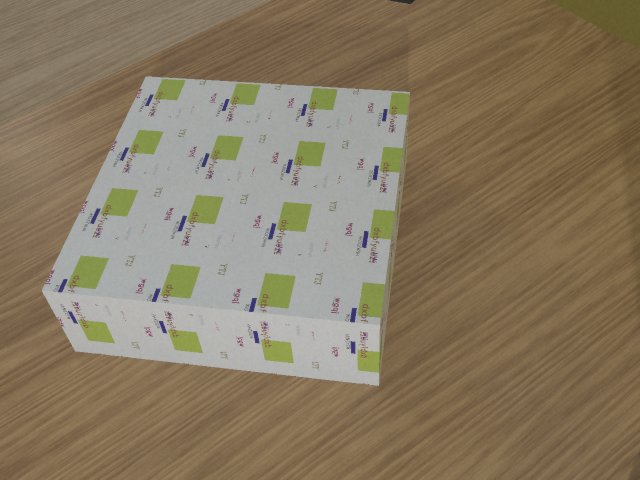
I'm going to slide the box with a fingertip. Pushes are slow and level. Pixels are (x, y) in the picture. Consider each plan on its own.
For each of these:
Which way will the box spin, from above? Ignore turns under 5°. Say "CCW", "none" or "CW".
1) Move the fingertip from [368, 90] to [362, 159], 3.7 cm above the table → CW
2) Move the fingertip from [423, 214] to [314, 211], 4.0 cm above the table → none
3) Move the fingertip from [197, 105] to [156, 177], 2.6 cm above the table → CCW
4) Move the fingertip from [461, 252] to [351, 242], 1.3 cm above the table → none
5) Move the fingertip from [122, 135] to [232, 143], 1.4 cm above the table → CW
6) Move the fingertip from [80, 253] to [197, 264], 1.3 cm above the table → CCW
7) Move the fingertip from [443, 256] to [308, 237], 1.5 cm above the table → none
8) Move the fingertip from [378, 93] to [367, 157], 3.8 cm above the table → CW
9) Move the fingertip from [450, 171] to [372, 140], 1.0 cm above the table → CCW
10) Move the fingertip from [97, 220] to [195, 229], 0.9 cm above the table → none
